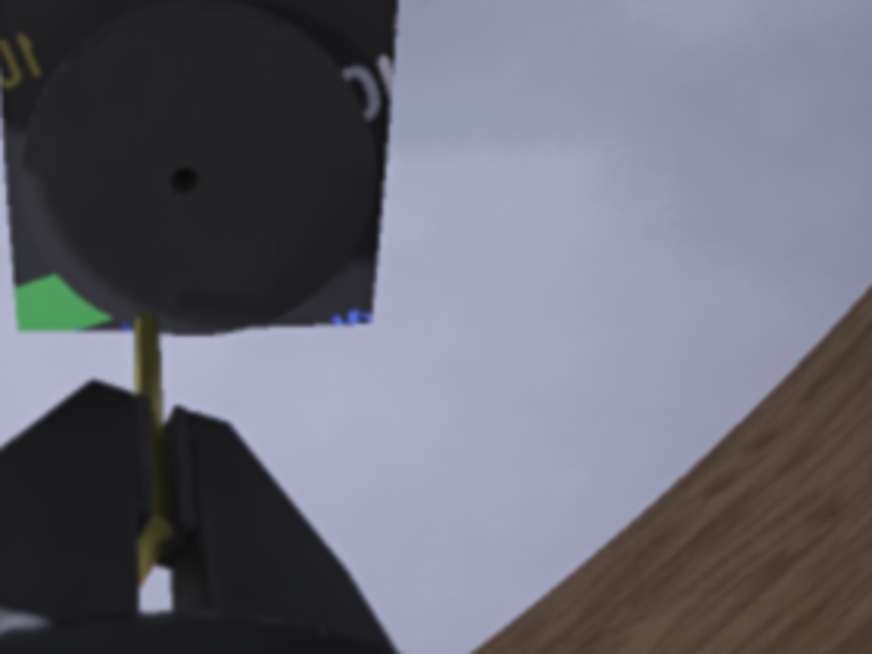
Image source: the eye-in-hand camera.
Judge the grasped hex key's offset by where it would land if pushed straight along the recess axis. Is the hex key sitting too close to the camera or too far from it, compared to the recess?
Too far
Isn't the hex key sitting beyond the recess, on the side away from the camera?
Yes
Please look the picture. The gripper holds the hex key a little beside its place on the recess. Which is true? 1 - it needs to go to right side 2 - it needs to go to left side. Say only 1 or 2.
1
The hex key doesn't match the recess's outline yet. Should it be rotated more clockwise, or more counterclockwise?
It should be rotated more counterclockwise.
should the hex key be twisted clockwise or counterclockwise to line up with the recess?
counterclockwise
